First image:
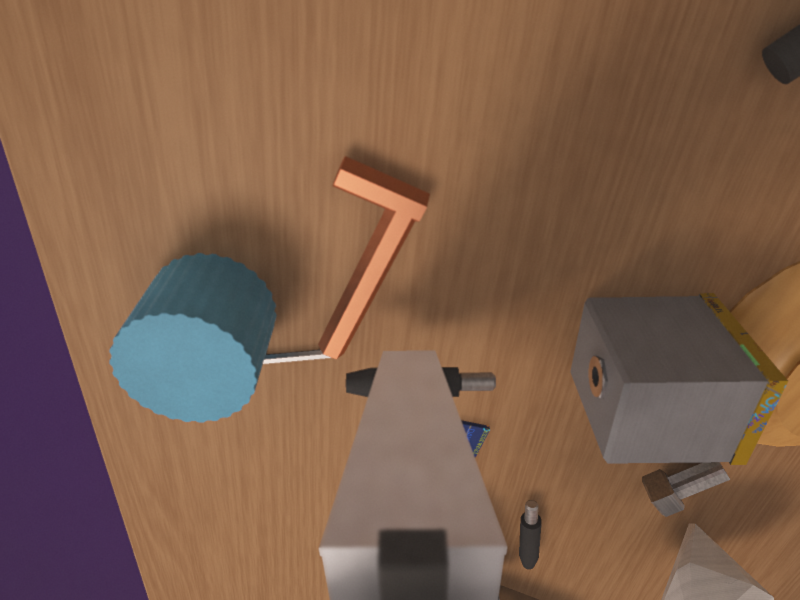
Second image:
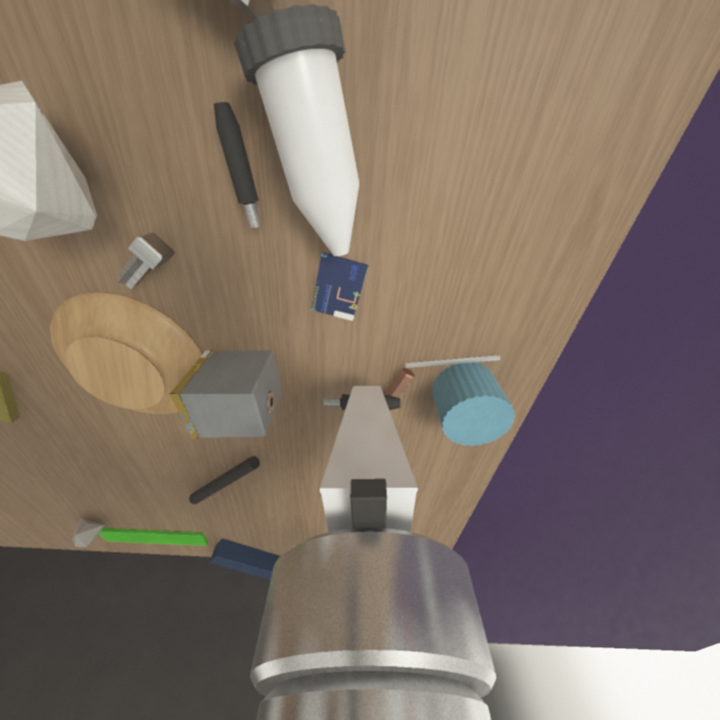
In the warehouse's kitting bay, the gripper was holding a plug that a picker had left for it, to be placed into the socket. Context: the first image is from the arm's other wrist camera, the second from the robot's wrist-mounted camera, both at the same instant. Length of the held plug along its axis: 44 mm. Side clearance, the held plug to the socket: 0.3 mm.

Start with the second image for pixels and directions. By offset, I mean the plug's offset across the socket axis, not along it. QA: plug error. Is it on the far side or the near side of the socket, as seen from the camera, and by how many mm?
Near side, 1.0 mm
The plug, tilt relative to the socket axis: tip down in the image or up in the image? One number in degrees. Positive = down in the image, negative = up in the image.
-1.3
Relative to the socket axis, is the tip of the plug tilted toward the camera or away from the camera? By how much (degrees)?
0.0°
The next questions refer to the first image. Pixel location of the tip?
[494, 381]
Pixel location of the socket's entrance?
[595, 376]
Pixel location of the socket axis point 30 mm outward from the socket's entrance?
[494, 377]
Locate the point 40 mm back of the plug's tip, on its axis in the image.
[360, 382]
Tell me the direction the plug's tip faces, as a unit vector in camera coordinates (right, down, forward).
[1.00, -0.01, 0.01]
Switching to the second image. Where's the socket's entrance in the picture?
[271, 401]
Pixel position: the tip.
[322, 401]
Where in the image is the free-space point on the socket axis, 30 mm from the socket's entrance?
[323, 401]
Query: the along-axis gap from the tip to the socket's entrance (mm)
30.0 mm
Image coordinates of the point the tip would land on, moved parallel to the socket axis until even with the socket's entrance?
[270, 401]
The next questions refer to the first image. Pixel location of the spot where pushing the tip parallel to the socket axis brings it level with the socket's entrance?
[595, 380]
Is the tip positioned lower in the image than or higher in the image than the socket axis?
Lower
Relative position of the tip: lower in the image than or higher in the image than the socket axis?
Lower
